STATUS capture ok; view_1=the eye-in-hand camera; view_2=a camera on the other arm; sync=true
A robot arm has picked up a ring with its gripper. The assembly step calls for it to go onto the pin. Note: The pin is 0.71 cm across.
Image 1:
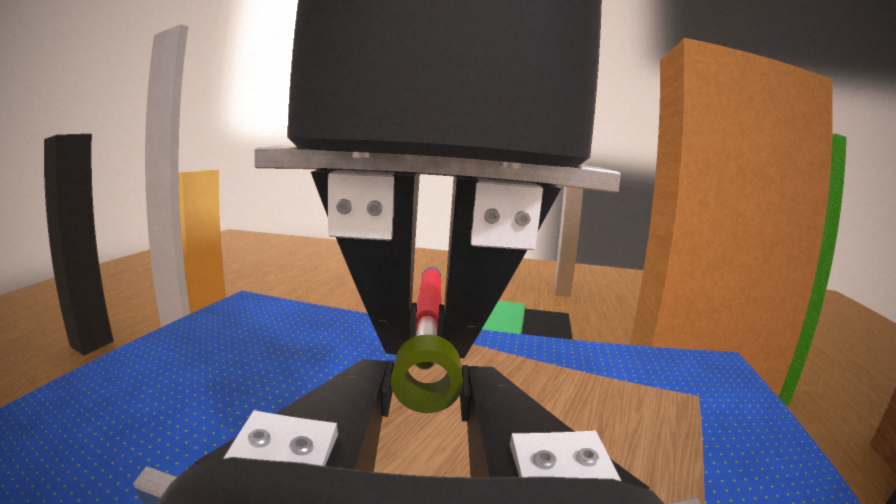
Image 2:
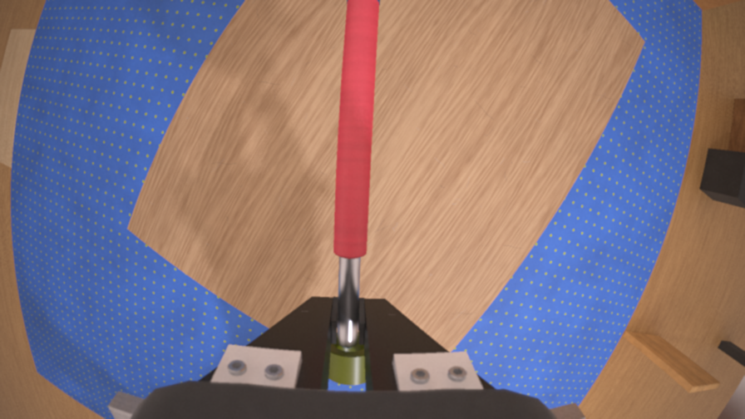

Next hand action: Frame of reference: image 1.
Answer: It's lined up and straight, so slide it straight on.
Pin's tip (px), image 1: (424, 360)
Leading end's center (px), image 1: (427, 364)
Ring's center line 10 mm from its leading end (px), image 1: (427, 379)
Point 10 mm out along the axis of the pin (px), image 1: (423, 374)
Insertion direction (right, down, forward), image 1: [-0.04, -0.15, 0.99]
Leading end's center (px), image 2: (350, 342)
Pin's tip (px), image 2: (347, 344)
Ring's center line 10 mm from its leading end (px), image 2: (350, 365)
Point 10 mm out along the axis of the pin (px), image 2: (347, 367)
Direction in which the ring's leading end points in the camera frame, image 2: [0.05, -0.99, -0.12]
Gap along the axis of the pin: 0 mm
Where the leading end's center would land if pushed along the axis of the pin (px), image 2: (350, 342)
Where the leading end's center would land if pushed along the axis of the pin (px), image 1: (427, 364)

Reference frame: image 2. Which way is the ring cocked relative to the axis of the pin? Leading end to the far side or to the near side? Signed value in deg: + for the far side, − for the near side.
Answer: 0.2

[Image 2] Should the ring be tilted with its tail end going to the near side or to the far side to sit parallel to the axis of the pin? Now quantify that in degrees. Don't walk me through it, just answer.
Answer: Far side, 0.2°
